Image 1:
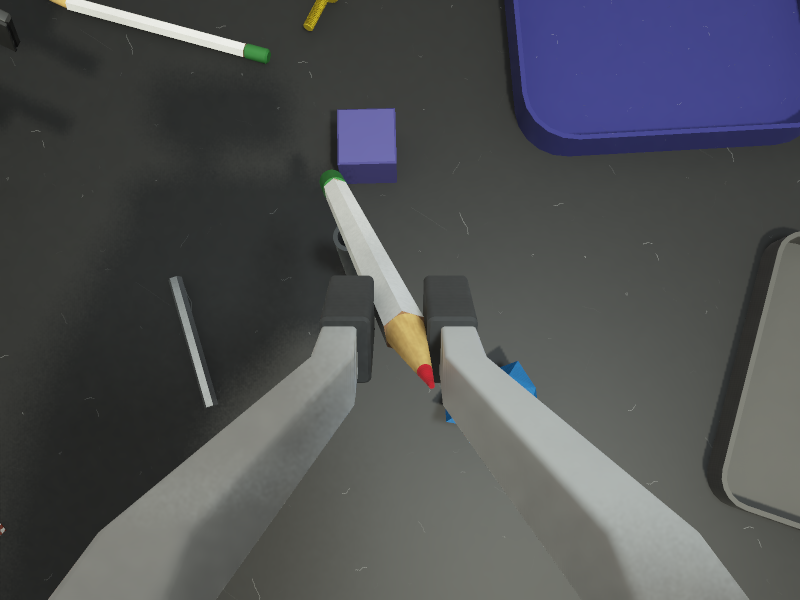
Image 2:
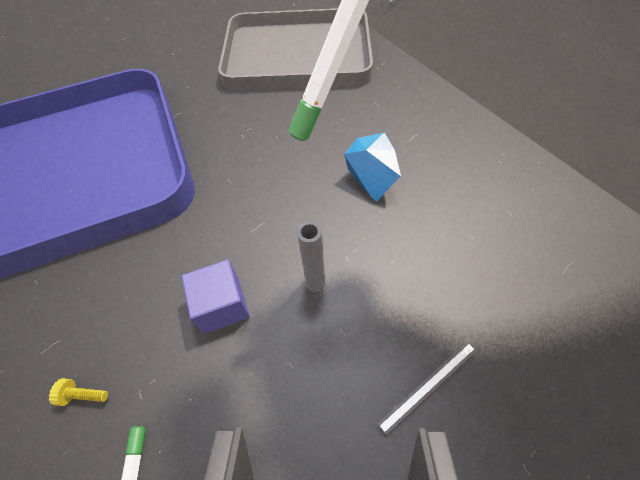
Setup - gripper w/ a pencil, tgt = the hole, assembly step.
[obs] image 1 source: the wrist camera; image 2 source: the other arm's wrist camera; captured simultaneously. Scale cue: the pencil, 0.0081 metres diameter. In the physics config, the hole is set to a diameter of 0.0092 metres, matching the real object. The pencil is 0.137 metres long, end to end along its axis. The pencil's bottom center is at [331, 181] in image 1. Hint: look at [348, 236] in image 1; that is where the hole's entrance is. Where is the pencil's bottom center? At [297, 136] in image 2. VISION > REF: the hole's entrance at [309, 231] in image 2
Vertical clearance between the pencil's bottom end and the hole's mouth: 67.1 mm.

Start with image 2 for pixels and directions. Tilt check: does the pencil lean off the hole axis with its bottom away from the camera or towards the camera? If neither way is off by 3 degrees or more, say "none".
towards
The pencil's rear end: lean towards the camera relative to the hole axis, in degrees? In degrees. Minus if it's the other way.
-21
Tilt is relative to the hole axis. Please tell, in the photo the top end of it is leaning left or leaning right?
right
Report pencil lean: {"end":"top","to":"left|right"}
{"end":"top","to":"right"}
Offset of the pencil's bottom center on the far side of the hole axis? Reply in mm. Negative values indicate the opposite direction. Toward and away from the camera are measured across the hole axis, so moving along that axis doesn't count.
0
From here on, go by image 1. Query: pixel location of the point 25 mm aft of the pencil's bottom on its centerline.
[340, 199]
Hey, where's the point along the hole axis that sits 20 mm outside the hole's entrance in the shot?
[344, 223]
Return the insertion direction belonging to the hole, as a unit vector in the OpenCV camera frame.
[0.00, 0.17, 0.99]
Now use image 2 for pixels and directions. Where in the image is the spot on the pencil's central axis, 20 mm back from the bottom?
[319, 85]
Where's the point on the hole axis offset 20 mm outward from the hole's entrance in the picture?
[306, 209]
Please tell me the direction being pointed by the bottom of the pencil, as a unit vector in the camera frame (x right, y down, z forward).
[-0.41, 0.75, 0.53]
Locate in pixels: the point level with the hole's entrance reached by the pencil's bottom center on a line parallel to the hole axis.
[309, 232]
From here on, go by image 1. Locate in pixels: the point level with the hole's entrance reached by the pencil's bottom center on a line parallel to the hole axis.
[347, 236]
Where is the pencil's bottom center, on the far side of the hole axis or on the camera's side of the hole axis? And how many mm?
0 mm
